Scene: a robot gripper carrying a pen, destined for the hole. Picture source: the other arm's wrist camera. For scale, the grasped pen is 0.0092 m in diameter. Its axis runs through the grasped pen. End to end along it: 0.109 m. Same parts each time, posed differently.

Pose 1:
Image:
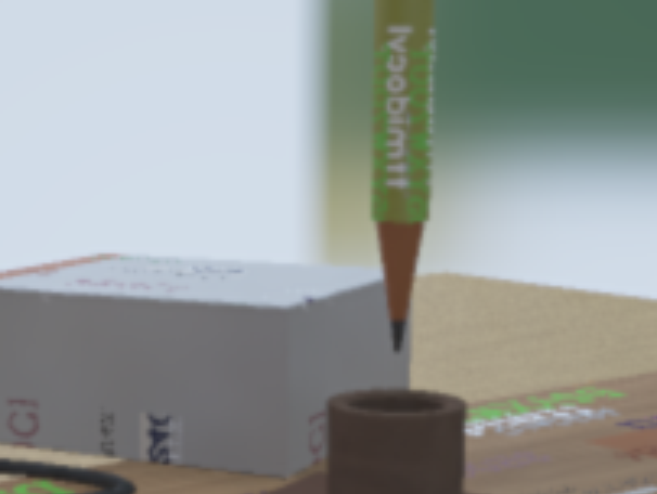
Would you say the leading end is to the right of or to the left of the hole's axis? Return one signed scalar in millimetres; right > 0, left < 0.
0.0
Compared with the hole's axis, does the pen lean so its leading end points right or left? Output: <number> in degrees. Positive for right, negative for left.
0
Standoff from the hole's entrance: 8.0 mm

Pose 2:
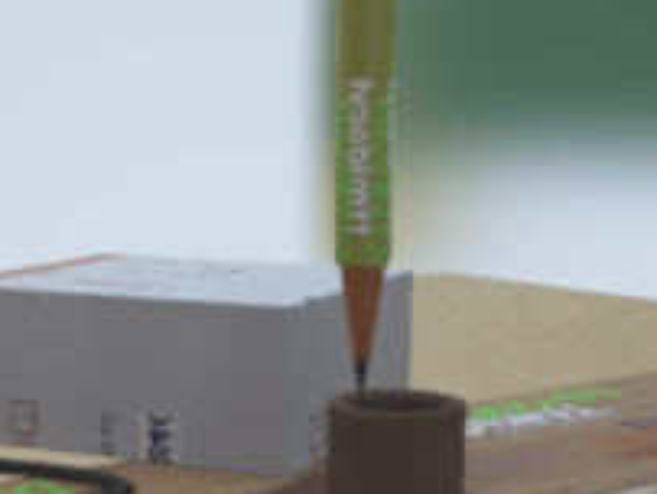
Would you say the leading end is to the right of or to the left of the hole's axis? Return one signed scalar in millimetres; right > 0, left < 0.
-5.8
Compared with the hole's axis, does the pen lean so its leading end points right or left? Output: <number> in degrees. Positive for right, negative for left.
0
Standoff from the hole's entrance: 0.1 mm

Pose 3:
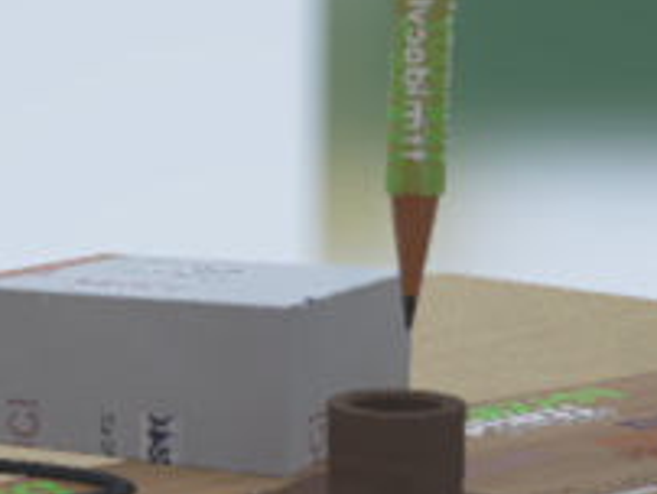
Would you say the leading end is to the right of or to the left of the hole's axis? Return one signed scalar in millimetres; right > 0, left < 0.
+1.7
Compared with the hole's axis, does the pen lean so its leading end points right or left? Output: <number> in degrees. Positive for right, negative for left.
-1
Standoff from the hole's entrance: 12.0 mm
